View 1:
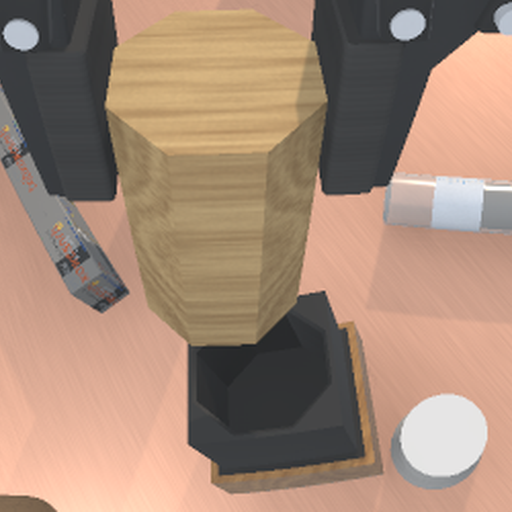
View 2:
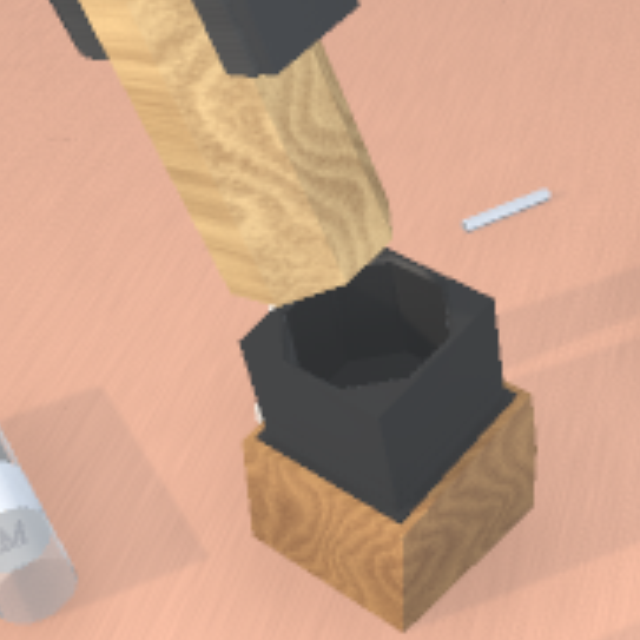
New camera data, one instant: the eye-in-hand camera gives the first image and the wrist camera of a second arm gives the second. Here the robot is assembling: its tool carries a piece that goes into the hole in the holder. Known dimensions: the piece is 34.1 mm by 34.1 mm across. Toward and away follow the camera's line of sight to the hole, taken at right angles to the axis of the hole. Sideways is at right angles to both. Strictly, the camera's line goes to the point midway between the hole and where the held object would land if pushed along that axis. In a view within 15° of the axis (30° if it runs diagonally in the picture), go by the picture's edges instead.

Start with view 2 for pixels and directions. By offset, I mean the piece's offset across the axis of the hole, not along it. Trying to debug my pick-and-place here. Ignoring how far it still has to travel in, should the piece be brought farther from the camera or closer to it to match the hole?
Farther
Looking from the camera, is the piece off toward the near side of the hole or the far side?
Near side
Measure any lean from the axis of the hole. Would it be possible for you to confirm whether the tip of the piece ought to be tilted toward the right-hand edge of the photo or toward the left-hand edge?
It ought to be tilted toward the left-hand edge.
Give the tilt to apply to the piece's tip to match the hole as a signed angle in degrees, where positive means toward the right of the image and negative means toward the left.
-10°
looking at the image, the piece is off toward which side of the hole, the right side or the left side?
the left side
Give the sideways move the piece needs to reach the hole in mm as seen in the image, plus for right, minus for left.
+7.9 mm
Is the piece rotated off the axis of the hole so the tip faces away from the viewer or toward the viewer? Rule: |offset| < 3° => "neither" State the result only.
toward
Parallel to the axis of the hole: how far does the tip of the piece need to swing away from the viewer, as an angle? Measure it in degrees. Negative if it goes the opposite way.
12
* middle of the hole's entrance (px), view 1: [259, 367]
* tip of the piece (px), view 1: [221, 280]
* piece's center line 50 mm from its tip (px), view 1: [217, 140]
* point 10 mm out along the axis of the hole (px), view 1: [249, 354]
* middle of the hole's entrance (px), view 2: [365, 320]
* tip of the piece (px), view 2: [310, 247]
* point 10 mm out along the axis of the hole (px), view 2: [359, 288]
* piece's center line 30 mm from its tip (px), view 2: [251, 121]
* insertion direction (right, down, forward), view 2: [0.15, 0.67, 0.73]
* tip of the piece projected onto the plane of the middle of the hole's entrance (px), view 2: [335, 352]
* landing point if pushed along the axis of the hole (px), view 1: [254, 332]
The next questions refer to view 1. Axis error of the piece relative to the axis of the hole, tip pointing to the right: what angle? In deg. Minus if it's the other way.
-14
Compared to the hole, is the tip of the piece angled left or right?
Left.
